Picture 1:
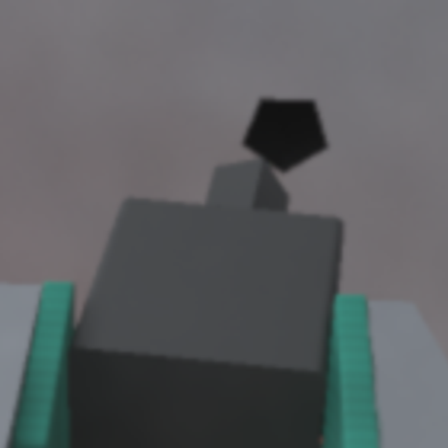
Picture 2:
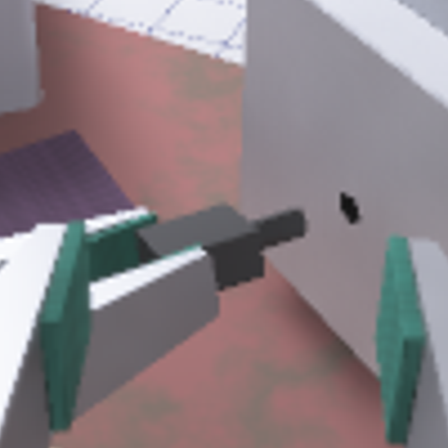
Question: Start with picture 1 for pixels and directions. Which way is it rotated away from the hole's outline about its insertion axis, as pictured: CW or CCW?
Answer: CCW
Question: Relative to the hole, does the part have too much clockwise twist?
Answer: No.
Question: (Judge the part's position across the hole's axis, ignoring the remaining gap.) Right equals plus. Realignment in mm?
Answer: 4 mm
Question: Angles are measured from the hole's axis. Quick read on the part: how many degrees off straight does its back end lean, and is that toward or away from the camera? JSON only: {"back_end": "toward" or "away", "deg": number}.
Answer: {"back_end": "toward", "deg": 1.8}
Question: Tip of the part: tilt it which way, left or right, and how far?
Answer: 5.8° to the left
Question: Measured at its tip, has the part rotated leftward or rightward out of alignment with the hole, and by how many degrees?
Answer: Rightward, 5.8°
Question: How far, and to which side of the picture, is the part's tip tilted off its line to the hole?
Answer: 5.8° to the right
